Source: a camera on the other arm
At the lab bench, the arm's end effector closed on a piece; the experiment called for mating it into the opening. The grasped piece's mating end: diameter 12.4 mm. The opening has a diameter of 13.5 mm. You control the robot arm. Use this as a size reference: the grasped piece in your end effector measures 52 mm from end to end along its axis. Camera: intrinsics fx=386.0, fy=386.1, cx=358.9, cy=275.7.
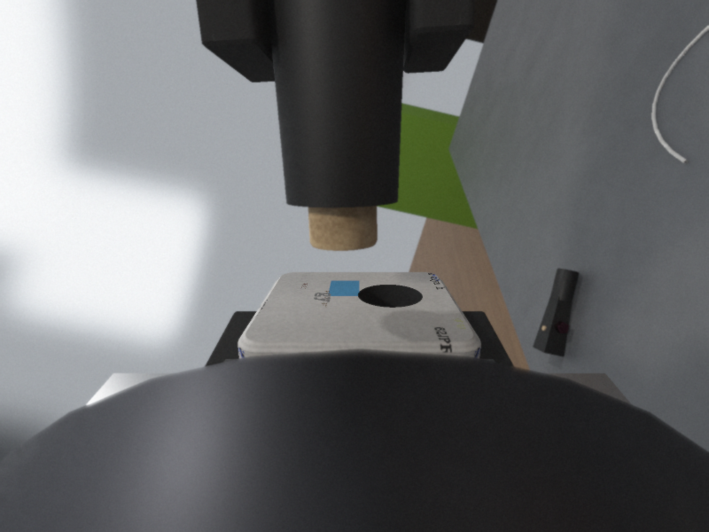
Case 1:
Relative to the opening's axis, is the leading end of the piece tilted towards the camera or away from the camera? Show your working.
Leading end at (343, 243)
30 mm back along its center line: (338, 62)
If it were straight, that would be at (341, 61)
The difference has a component of 1.2 px away from the camera
At about 1.42 px/mm, that's 1.2 / 1.42 = 0.8 mm
Its rear end leans asin(0.8 / 30) = 2° that way, so its leading end points towards the camera
Final answer: towards
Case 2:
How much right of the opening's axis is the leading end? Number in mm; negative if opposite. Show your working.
Leading end at (343, 243), opening at (390, 295)
Gap along the axis ≈ 12.3 mm
Pushed straight in, it lands at (344, 305)
Its miss has a component of 45.4 px left
Scale that way ≈ 4.96 px/mm
Offset = 45.4 / 4.96 = 9.2 mm
Final answer: -9.2
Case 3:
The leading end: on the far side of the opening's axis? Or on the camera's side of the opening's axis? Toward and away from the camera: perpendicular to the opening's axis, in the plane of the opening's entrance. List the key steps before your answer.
Leading end at (343, 243), opening at (390, 295)
Gap along the axis ≈ 12.3 mm
Pushed straight in, it lands at (344, 305)
Its miss has a component of 10.9 px towards the camera
Scale that way ≈ 1.82 px/mm
Offset = 10.9 / 1.82 = 6.0 mm
Final answer: camera's side
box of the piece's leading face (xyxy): [311, 238, 375, 250]
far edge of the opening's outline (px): (388, 284)
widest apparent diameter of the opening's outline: 65 px
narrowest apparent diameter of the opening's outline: 23 px
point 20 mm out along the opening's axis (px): (392, 197)
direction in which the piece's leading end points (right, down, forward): [0.02, 0.96, 0.28]
